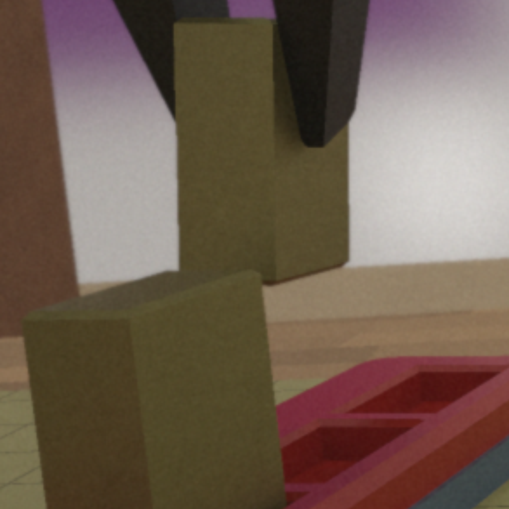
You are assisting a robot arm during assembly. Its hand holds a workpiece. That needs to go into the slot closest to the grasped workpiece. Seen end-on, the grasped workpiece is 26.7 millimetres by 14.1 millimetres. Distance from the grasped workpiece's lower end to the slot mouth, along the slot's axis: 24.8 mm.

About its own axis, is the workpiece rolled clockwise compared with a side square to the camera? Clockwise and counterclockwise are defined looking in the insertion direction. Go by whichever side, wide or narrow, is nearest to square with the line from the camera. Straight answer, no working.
Yes

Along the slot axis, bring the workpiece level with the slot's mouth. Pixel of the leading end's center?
(287, 439)

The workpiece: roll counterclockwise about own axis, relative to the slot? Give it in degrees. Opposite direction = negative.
7

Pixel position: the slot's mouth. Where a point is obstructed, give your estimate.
(319, 448)

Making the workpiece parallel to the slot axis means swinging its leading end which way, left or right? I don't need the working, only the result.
Right

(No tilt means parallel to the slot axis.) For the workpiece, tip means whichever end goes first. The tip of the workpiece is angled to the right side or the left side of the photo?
It is angled to the left side.

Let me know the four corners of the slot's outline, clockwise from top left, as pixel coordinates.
(210, 480), (319, 420), (418, 420), (320, 481)

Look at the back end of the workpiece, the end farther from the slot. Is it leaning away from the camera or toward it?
Away

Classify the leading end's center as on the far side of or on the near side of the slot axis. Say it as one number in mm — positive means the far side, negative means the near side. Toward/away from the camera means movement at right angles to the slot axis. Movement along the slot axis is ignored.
8.1

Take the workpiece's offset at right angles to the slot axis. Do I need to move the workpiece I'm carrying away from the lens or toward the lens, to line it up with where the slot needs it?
I need to move it toward the lens.

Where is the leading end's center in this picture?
(269, 275)

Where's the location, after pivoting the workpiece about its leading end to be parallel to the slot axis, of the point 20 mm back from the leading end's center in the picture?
(254, 139)

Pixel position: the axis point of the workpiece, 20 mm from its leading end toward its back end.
(267, 138)

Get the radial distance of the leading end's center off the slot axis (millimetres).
9.2
